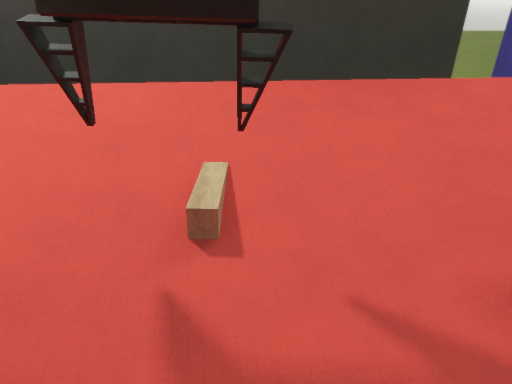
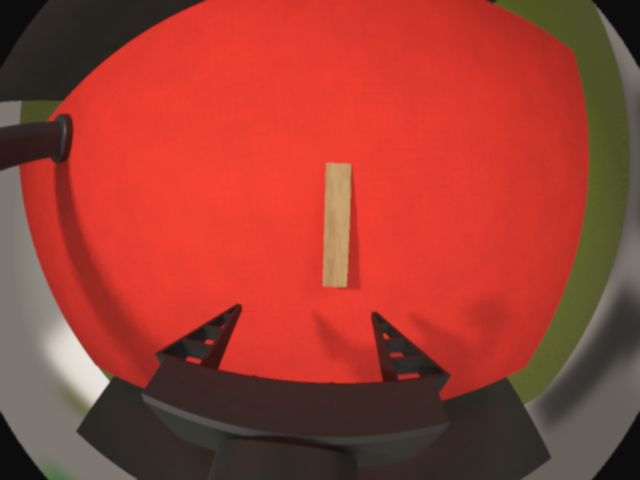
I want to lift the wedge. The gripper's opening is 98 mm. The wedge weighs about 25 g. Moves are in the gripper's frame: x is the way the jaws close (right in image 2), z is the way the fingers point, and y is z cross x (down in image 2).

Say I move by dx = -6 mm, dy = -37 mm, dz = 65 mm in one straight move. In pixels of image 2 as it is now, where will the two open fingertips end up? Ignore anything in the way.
[254, 233] and [358, 237]

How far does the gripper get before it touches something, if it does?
All the way
